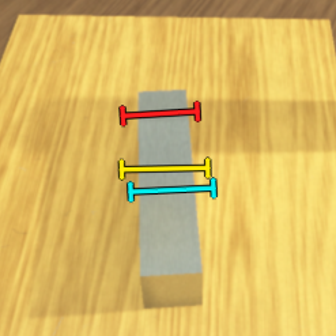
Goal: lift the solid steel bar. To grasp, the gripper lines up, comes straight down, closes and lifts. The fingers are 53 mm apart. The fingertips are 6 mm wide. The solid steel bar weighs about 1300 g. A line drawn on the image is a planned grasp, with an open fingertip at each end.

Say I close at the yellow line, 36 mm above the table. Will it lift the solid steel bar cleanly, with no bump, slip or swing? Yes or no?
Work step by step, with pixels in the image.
Open fingertips: (121, 169) and (207, 167)
Way in: clear.
Between the pads: nothing. They close 4 mm short of it.
Answer: No
